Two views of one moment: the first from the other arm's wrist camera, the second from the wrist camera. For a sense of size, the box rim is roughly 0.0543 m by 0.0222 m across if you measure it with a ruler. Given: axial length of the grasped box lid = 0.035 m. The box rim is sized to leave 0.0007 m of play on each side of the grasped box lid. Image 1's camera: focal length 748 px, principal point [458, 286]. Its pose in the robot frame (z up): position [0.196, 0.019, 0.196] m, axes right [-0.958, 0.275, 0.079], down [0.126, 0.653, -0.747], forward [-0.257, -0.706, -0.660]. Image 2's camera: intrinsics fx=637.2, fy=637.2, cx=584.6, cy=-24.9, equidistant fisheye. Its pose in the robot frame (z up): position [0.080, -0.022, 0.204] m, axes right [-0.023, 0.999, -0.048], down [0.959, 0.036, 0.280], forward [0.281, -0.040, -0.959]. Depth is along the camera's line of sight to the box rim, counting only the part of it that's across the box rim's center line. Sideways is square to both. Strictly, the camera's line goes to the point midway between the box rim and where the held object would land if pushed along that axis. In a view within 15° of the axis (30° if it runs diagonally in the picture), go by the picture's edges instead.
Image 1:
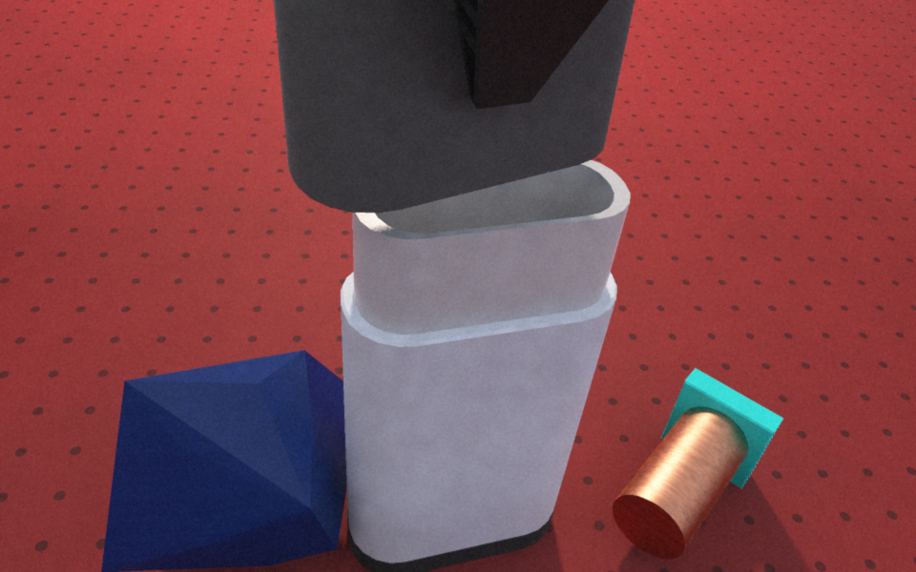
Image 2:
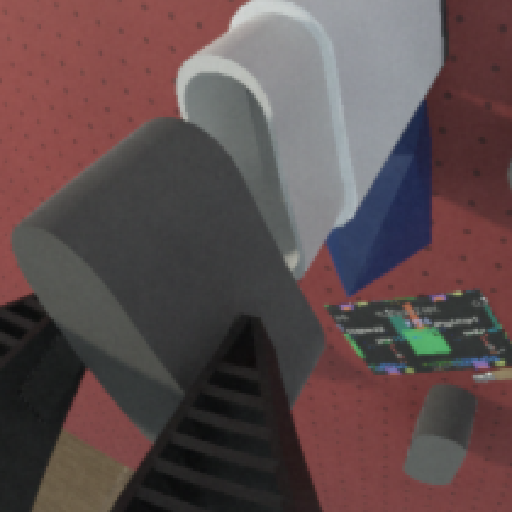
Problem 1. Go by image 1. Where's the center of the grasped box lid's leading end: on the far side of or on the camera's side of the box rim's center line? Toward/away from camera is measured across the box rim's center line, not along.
Camera's side
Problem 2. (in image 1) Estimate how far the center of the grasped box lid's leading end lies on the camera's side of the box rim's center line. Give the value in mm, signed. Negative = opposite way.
4
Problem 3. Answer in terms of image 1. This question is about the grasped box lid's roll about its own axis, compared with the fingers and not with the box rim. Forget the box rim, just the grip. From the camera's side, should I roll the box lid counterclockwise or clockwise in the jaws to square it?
clockwise
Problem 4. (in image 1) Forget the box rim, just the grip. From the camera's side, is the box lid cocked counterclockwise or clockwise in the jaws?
counterclockwise
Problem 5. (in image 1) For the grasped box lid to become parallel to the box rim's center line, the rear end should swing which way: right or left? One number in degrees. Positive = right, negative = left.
1
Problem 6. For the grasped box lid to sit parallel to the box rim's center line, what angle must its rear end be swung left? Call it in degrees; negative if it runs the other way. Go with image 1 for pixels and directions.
-1
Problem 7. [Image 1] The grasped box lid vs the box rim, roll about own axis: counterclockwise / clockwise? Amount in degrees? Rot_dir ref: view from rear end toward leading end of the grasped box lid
Counterclockwise, 13 degrees
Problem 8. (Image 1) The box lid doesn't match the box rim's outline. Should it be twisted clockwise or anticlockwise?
clockwise
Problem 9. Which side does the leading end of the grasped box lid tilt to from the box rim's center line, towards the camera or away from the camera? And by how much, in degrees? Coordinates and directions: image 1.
Towards, 2 degrees
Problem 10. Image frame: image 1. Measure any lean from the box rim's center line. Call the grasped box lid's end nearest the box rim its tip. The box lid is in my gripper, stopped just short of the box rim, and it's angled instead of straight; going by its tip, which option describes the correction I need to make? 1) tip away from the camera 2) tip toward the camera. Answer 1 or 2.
1
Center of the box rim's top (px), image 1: [494, 193]
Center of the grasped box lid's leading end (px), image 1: [455, 150]
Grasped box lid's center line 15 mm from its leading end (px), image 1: [461, 69]
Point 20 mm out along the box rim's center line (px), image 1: [507, 98]
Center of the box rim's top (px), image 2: [240, 181]
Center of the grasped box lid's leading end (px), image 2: [230, 251]
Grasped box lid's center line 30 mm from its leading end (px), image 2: [144, 358]
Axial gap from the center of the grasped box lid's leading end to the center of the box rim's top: 11 mm
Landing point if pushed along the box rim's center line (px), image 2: [255, 218]
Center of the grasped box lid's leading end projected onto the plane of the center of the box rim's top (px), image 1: [450, 201]
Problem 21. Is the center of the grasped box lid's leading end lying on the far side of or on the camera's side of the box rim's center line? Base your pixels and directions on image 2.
Far side
